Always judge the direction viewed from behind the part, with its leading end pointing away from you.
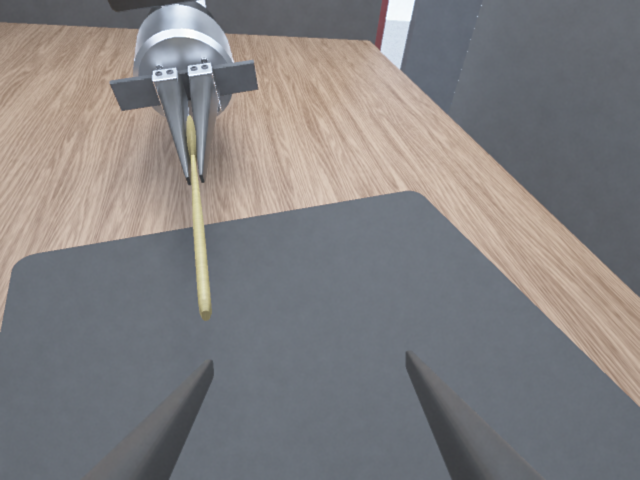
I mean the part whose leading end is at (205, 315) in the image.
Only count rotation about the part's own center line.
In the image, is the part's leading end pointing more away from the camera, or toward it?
Toward
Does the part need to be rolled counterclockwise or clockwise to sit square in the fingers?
Clockwise
